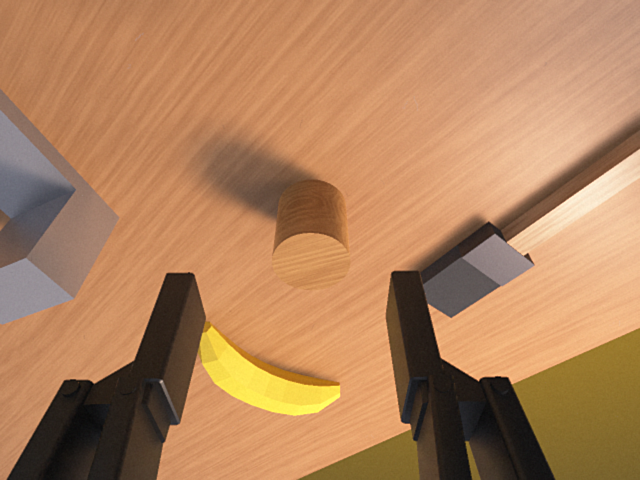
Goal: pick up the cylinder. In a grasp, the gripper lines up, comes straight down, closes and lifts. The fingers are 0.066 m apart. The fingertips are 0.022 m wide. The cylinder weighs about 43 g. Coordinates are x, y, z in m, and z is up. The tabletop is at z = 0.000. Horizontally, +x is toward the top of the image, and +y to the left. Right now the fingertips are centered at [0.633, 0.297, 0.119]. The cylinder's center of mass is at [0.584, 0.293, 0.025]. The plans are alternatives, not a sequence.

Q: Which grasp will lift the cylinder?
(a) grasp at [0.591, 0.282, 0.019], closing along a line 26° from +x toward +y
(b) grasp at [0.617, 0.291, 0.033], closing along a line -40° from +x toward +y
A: (a)
